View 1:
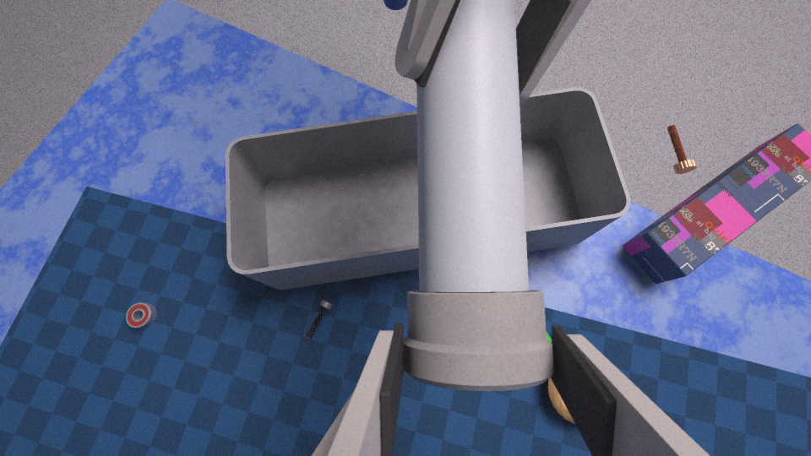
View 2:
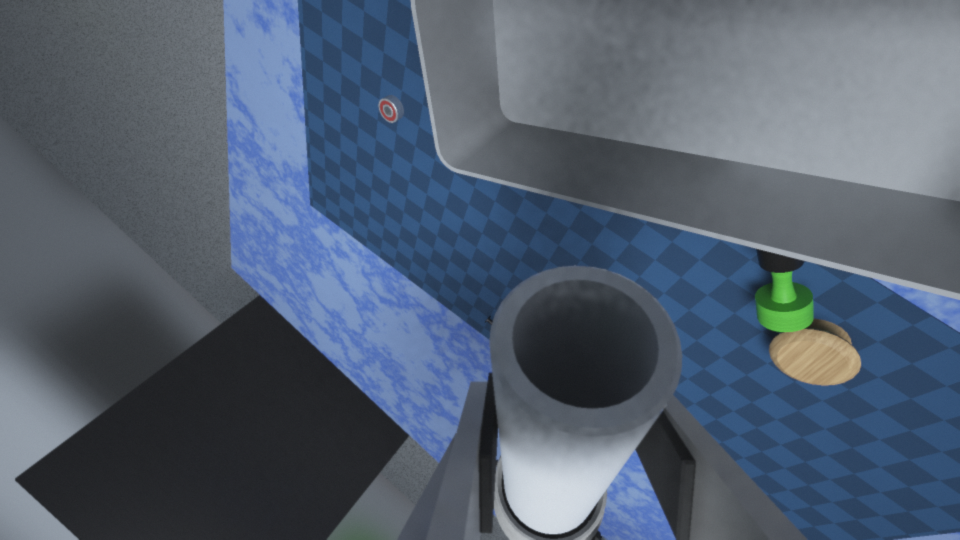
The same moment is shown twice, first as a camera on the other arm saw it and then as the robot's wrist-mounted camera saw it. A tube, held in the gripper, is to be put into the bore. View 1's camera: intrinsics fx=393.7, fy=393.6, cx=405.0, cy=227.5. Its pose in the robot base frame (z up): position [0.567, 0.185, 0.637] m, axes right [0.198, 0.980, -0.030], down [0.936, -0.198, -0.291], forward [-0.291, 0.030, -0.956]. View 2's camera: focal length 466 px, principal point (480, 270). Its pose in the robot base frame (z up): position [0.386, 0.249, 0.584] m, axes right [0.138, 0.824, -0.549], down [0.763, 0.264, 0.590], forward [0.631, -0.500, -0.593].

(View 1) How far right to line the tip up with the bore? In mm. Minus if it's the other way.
0
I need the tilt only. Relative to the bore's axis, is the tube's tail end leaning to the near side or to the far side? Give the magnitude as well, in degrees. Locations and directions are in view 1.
0°
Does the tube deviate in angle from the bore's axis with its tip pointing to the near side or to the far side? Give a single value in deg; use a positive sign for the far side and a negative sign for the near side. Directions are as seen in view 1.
0
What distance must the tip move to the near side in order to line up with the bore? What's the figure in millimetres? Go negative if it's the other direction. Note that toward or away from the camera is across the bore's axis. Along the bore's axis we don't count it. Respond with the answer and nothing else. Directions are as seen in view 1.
0
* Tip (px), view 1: (472, 290)
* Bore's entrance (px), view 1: (473, 290)
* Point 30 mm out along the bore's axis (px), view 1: (470, 194)
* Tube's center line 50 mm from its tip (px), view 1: (468, 133)
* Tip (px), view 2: (549, 482)
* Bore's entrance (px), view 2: (550, 482)
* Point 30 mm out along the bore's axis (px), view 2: (555, 460)
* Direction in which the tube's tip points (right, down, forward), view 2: [0.07, 0.59, 0.80]
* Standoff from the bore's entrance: 0 mm
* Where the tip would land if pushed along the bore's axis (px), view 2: (549, 482)
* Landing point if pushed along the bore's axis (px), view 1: (472, 290)
